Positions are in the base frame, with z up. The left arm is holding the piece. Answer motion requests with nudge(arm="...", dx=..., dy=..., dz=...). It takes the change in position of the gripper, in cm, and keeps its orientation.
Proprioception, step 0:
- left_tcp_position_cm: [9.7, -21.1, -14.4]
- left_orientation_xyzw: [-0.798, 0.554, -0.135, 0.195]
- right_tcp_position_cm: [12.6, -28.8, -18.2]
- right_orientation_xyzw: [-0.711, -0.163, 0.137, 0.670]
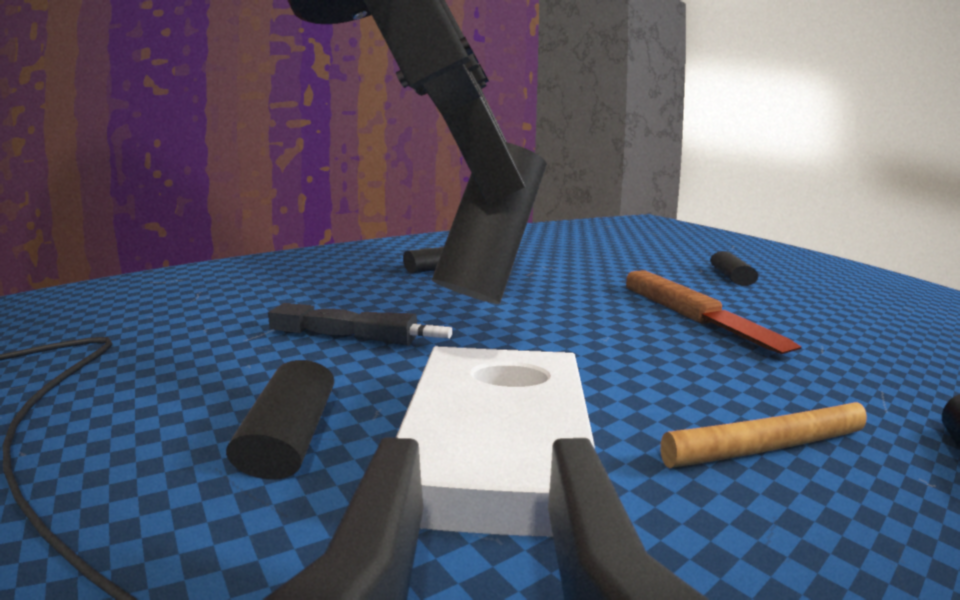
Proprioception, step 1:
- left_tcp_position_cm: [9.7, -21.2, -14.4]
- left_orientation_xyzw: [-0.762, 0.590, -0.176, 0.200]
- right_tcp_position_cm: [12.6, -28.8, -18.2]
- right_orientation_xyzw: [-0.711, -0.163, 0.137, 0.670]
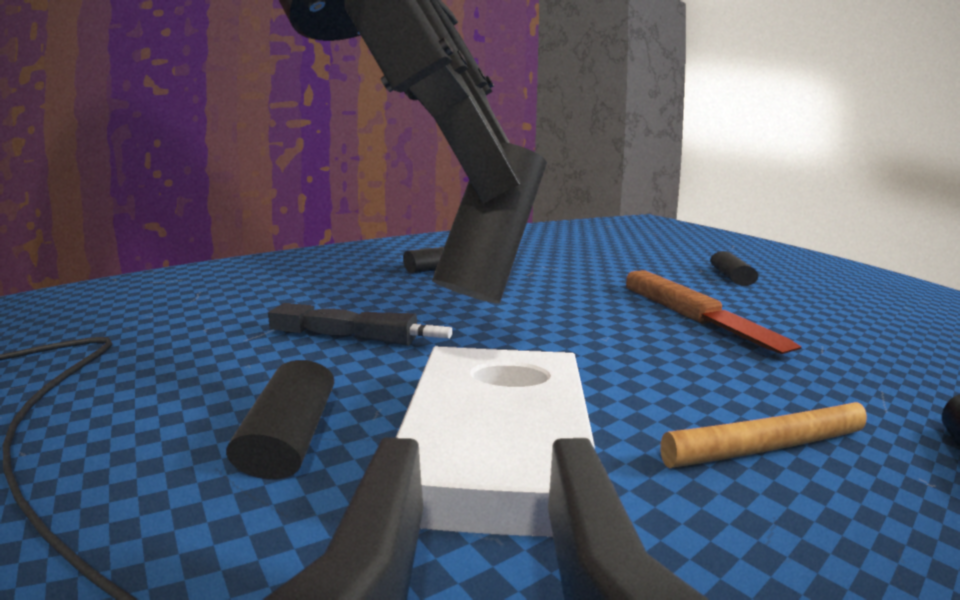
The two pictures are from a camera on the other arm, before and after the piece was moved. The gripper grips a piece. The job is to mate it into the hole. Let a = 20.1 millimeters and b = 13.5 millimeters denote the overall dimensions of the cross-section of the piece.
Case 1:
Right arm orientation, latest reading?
[-0.711, -0.163, 0.137, 0.670]
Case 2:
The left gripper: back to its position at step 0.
nudge(arm="left", dx=0.0, dy=0.1, dz=0.0)
